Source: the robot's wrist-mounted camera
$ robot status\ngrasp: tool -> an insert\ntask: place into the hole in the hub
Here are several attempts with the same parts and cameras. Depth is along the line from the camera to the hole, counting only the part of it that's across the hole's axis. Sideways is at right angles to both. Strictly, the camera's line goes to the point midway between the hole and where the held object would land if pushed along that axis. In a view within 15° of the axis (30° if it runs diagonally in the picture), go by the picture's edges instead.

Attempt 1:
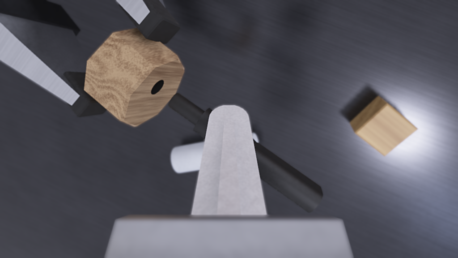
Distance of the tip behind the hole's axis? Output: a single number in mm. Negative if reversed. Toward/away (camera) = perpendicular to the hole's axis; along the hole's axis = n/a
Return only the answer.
0
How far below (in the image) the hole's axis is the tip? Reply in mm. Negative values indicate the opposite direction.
0

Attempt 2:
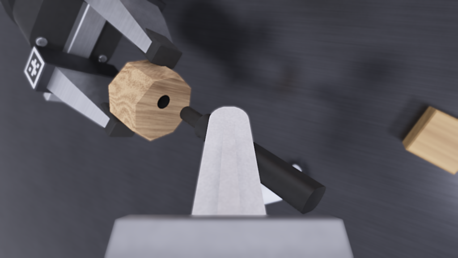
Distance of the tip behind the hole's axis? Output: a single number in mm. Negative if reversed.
1
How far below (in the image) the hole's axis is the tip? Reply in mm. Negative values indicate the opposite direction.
-2

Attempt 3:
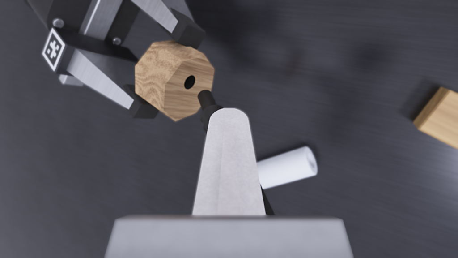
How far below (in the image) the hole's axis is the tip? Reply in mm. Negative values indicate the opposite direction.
1

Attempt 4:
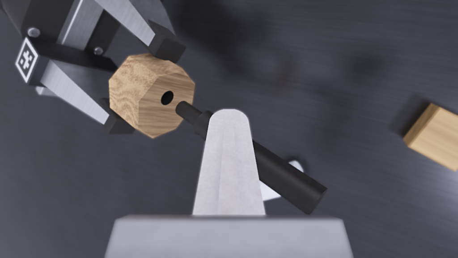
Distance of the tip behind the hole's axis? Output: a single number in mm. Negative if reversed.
0
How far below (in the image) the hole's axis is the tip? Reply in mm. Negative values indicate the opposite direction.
0

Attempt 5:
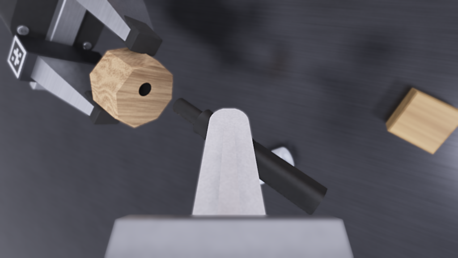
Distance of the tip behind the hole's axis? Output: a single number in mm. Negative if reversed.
-4
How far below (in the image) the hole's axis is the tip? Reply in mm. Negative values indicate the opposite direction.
-3

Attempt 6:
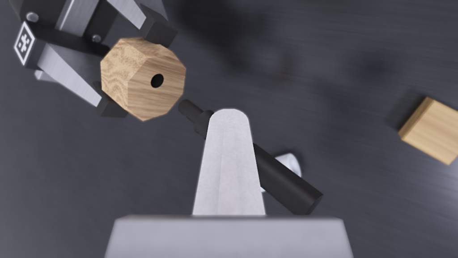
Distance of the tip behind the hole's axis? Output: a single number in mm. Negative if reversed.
3
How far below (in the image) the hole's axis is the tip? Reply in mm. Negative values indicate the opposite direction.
2
